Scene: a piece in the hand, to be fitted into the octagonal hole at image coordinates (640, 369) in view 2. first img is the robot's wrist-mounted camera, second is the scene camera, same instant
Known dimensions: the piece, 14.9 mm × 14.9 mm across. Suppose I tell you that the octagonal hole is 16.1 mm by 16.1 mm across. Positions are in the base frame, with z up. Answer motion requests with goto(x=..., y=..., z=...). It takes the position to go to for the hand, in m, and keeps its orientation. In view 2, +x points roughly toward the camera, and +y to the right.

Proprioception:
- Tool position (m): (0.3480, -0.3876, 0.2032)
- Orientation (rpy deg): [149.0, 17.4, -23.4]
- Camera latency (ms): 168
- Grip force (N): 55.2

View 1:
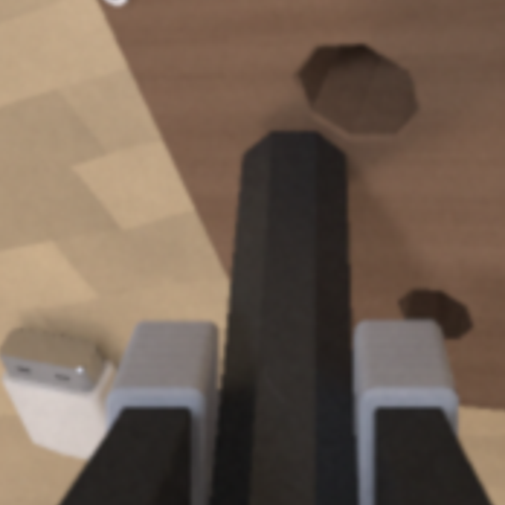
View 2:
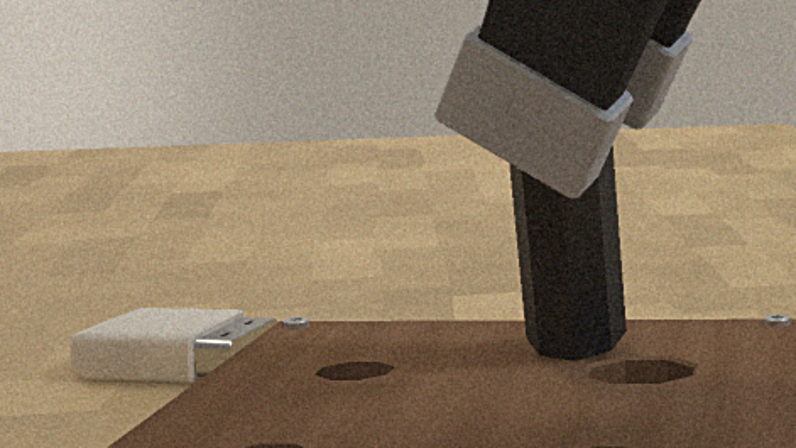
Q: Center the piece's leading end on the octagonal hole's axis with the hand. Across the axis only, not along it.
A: goto(x=0.3615, y=-0.3773, z=0.2032)
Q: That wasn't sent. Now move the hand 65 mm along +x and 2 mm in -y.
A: goto(x=0.4130, y=-0.3896, z=0.2032)
